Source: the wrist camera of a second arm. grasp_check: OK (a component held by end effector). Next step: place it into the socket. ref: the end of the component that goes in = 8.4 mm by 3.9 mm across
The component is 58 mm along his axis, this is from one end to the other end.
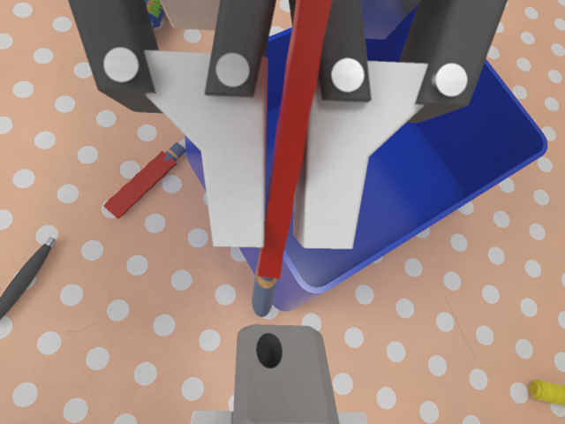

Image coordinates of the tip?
(261, 302)
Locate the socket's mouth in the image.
(269, 349)
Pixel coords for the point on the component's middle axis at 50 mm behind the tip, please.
(309, 14)
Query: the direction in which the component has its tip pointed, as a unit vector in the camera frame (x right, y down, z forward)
[-0.15, 0.85, 0.50]
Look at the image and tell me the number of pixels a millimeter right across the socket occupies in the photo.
5.2
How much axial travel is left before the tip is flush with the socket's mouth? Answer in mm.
10.0 mm
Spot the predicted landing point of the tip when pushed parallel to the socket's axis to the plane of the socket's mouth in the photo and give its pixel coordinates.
(258, 342)
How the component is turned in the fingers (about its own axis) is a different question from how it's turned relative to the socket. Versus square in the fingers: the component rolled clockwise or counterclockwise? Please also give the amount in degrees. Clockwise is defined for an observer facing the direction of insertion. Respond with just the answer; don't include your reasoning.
clockwise, 3°
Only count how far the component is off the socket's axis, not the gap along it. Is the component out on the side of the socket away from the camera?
Yes
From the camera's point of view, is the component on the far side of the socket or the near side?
The far side
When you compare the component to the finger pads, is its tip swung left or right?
left
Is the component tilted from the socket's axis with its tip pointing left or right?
left
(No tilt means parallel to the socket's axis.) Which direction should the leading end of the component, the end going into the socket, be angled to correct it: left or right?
right
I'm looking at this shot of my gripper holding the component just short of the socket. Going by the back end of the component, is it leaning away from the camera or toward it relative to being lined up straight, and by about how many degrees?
Toward the camera, 4°
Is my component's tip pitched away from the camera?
Yes.
